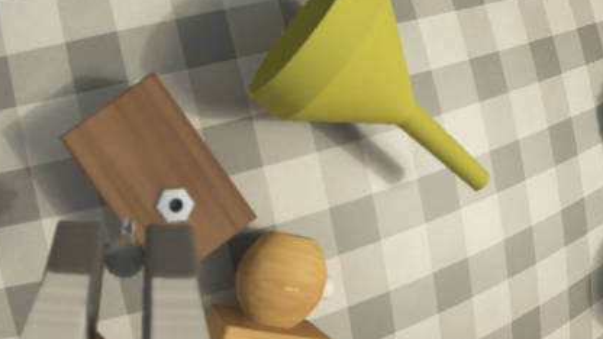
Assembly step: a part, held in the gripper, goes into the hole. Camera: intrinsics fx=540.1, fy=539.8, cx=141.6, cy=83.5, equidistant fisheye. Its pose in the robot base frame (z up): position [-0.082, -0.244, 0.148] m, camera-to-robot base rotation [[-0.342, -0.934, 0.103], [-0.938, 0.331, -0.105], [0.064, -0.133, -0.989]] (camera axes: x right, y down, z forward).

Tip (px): [127, 224]
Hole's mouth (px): [176, 205]
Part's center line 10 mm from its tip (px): [125, 240]
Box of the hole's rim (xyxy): [168, 197, 183, 212]
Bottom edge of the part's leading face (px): [127, 230]
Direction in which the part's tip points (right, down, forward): [0.01, -0.05, 1.00]
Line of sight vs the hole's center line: 9 degrees
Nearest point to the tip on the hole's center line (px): [183, 210]
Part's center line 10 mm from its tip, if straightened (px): [129, 230]
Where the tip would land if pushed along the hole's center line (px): [125, 217]
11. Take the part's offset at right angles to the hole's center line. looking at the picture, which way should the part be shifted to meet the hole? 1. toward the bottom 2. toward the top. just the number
2
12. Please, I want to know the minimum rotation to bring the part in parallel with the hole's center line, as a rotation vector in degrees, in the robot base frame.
[8, 9, 0]
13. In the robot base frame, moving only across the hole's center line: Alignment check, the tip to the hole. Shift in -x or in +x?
-x
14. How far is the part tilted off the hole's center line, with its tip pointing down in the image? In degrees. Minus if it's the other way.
-11
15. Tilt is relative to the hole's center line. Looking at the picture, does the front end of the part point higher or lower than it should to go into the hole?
higher
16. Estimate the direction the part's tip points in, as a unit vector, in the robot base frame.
[0.15, -0.13, -0.98]
